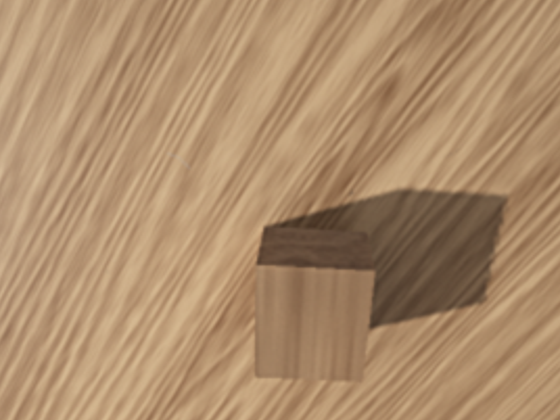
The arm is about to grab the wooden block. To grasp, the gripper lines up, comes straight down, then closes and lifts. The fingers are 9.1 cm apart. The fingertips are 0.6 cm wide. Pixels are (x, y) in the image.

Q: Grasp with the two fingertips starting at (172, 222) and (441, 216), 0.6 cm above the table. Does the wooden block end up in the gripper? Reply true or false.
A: false
